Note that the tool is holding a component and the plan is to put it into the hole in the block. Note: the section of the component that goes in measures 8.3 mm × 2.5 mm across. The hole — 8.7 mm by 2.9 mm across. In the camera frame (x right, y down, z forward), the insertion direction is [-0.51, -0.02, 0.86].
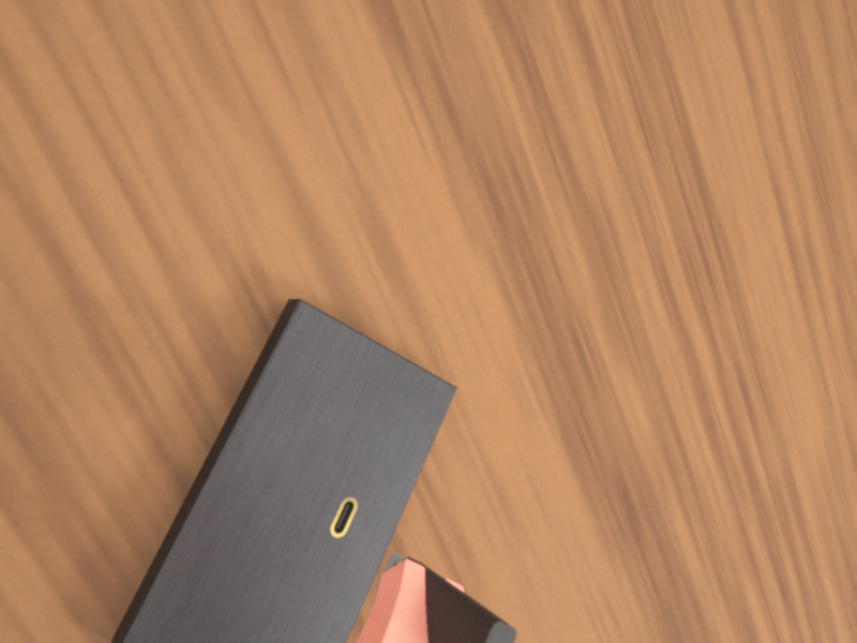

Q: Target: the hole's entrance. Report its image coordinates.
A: (344, 517)
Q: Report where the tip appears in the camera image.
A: (388, 571)
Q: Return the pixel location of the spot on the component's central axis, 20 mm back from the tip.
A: (434, 608)
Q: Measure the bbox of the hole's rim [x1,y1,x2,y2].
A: [334, 500, 353, 533]
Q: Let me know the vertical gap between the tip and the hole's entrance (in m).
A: 0.030
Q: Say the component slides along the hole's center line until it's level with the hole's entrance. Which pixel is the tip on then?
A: (333, 528)
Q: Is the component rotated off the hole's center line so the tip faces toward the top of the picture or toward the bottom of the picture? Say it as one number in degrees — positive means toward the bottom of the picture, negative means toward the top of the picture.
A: 0.8
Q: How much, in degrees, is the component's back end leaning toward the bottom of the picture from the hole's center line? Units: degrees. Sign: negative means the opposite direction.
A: -0.8
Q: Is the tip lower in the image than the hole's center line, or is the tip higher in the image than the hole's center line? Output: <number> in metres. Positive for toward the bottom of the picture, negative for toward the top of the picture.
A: 0.002
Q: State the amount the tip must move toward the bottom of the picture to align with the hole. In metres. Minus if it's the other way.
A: -0.002
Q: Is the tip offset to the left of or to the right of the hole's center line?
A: Left
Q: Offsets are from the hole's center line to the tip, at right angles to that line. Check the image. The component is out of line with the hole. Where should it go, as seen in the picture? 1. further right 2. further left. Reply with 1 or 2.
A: 1
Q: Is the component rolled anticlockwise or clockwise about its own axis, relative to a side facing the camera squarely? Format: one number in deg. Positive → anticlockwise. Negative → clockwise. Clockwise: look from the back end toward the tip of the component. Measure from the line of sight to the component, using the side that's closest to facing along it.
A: 10.6
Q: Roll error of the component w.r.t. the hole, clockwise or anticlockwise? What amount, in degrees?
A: 4.2° clockwise
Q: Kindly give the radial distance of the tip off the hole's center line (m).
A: 0.004
